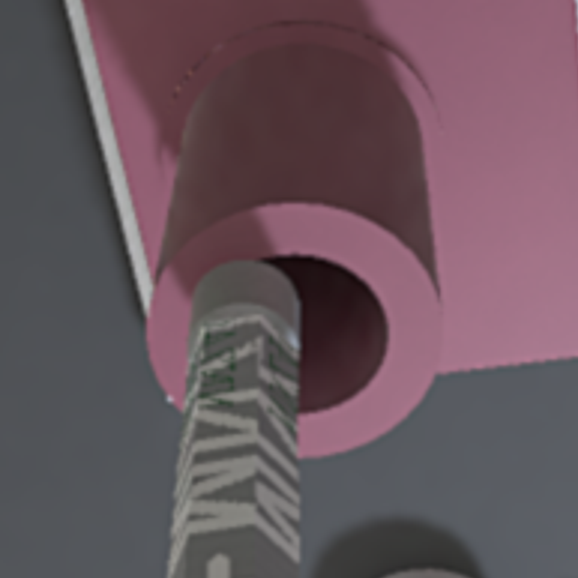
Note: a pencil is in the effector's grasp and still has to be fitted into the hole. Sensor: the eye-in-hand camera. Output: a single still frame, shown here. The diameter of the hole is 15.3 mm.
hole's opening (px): (294, 336)
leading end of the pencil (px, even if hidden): (244, 300)
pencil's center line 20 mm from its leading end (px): (238, 439)
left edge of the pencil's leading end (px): (204, 299)
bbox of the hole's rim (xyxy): [201, 253, 389, 414]
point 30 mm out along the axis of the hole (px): (286, 565)
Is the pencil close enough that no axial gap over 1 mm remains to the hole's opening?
yes
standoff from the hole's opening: 0.2 mm
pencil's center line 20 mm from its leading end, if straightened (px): (232, 439)
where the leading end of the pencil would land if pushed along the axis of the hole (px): (244, 299)
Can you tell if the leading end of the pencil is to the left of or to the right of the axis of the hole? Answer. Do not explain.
left
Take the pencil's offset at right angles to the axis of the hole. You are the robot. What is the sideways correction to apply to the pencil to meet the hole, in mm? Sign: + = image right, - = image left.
+4.2 mm
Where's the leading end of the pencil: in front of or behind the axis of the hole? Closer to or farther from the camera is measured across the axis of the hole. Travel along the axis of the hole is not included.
in front
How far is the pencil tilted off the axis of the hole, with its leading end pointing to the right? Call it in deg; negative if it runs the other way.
-1
